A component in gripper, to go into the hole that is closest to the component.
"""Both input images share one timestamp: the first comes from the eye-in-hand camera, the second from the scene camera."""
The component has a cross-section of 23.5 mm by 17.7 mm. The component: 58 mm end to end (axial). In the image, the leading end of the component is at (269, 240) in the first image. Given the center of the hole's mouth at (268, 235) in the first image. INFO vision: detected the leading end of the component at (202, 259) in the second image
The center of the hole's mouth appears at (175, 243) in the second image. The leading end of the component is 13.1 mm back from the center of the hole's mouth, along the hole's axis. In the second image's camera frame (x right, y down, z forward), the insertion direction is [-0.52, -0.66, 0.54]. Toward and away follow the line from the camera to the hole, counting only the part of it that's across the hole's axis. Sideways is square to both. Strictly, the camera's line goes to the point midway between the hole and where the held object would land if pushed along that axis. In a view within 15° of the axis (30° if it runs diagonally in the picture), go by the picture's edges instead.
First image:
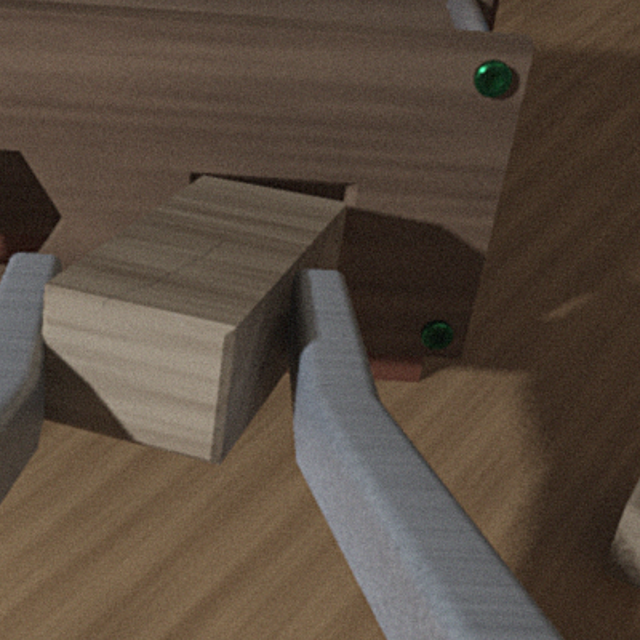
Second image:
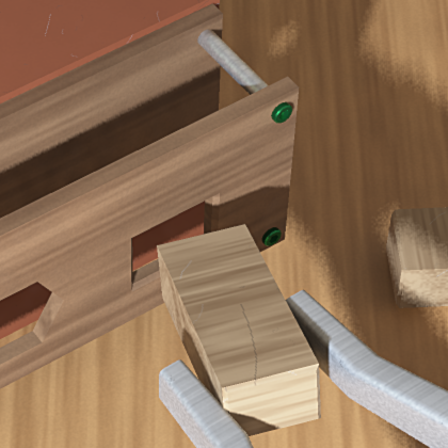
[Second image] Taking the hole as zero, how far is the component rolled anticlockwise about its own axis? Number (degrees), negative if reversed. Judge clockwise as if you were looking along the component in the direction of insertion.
0.0
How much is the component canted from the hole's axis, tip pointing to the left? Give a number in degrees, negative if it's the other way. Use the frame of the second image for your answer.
-10.5
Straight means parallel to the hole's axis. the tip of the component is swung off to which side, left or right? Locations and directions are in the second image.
right
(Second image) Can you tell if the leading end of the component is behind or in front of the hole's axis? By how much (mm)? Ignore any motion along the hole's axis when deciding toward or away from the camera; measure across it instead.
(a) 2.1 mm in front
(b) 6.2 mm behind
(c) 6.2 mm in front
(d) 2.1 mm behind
c
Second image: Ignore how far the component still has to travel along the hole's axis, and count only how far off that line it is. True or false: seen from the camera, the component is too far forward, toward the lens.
True
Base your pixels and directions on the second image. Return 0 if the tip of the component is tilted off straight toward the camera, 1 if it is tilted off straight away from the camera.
1
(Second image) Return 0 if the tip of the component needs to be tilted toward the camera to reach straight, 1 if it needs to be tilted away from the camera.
0
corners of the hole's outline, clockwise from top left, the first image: (197, 179), (349, 189), (334, 288), (191, 278)
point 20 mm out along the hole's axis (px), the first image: (269, 299)
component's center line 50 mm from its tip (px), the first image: (155, 352)
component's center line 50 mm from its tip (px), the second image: (262, 383)
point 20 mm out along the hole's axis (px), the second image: (218, 291)
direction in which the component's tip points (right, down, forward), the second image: [-0.21, -0.62, 0.76]
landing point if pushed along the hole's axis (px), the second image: (173, 227)
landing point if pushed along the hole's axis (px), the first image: (268, 201)
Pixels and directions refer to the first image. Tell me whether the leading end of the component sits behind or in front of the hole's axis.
in front
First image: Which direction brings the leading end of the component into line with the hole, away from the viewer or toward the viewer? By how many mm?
away, 6.6 mm
